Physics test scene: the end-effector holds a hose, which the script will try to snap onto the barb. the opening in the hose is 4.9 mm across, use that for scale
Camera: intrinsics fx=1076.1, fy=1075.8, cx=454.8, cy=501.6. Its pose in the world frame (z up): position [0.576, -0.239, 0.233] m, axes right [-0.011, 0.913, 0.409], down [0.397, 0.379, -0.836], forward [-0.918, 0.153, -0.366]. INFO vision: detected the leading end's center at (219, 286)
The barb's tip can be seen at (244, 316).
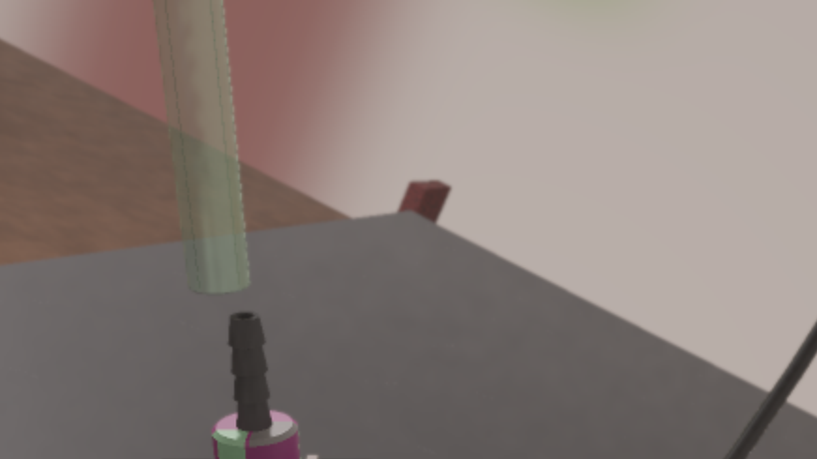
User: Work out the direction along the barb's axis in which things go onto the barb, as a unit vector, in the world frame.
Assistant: [-0.07, 0.41, -0.91]

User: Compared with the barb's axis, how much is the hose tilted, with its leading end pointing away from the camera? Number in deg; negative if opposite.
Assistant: 0.3

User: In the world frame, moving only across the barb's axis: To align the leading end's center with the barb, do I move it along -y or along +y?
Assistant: +y

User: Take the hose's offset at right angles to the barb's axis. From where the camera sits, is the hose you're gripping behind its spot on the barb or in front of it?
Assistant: Behind

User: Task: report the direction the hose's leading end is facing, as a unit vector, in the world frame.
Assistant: [-0.08, 0.41, -0.91]

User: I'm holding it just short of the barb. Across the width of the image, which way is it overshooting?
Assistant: To the left.

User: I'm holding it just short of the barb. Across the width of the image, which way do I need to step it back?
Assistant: To the right.

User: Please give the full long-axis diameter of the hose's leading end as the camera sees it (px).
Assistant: 61 px

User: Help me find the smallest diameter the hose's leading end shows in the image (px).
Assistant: 17 px

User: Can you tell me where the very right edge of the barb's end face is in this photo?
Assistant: (259, 315)

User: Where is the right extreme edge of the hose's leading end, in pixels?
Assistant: (250, 284)

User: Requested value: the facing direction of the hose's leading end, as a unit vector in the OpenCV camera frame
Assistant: [0.01, 0.89, 0.47]

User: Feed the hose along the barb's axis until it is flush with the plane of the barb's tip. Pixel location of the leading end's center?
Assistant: (221, 305)
